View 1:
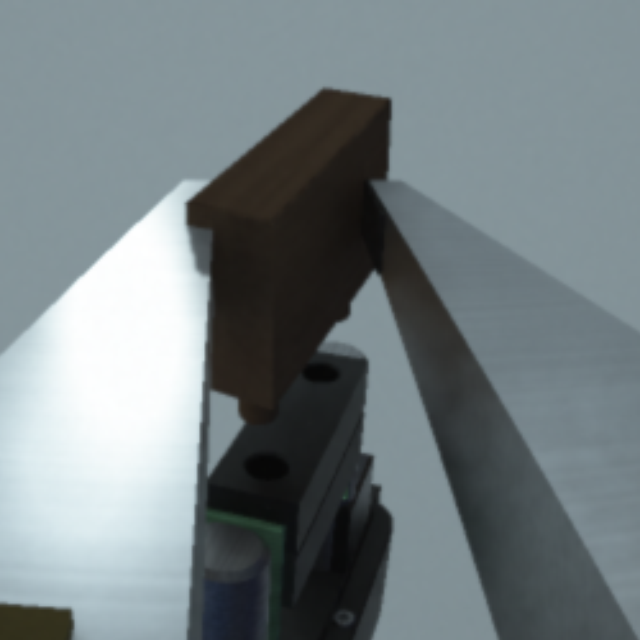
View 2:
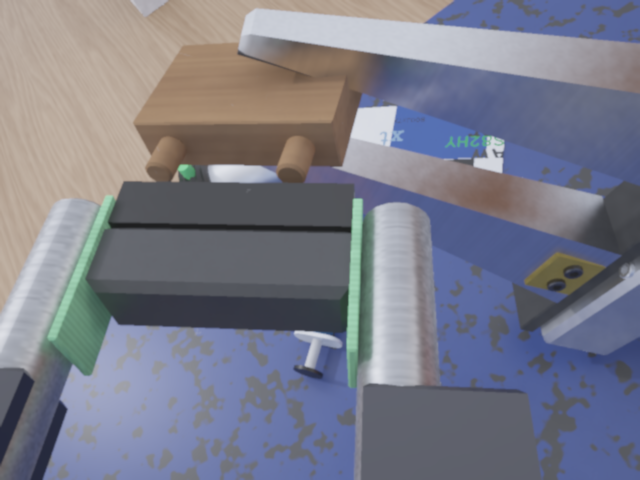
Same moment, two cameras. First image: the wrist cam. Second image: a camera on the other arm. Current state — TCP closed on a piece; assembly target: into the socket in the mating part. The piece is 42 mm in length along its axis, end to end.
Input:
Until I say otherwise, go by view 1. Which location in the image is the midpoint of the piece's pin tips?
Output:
(298, 361)

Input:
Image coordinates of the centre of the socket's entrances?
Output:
(296, 415)

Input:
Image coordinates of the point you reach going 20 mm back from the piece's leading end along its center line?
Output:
(300, 265)

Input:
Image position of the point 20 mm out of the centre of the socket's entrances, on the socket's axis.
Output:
(301, 313)

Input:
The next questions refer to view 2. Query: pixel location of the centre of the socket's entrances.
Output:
(243, 207)

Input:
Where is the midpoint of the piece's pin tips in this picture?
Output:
(221, 175)

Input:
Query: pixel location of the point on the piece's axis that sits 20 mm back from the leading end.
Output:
(249, 116)

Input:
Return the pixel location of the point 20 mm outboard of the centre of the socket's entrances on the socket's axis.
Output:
(257, 141)

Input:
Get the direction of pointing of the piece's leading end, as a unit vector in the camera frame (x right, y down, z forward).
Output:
[-0.21, 0.77, -0.60]

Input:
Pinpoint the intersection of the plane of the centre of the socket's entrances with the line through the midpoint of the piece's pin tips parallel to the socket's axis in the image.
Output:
(215, 201)

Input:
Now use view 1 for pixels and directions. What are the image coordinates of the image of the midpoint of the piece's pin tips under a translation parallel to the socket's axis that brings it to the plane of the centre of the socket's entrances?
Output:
(297, 397)

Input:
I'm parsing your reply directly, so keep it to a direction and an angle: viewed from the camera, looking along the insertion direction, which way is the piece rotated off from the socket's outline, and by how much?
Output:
clockwise 8°

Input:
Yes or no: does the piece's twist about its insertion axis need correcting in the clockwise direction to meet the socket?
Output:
No

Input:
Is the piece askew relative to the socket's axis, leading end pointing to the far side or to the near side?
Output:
far side

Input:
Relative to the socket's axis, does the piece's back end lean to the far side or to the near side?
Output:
near side

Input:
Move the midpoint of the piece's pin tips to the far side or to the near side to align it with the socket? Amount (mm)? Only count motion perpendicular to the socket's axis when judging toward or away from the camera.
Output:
5.8 mm to the near side

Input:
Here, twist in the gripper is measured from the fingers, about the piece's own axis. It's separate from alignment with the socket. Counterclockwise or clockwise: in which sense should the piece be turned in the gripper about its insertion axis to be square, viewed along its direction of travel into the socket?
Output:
Counterclockwise

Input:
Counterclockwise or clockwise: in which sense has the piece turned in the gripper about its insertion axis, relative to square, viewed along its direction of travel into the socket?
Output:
Clockwise
